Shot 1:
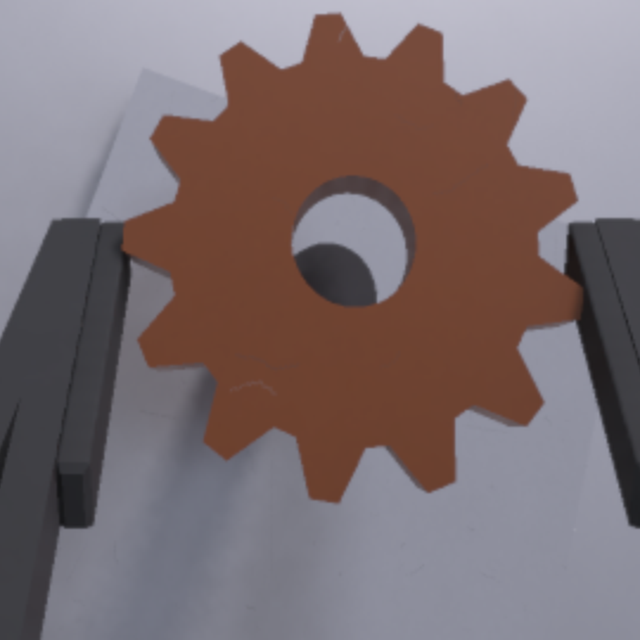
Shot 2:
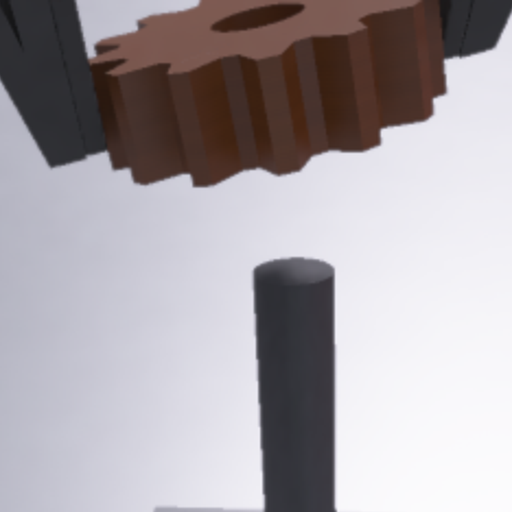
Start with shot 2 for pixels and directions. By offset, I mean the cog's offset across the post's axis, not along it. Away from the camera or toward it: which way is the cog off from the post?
away

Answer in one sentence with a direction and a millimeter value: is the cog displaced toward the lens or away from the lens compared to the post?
It is displaced 2 mm away from the lens.

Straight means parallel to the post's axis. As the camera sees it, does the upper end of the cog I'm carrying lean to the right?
No

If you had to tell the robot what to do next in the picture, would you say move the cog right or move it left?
I'd say move it right.
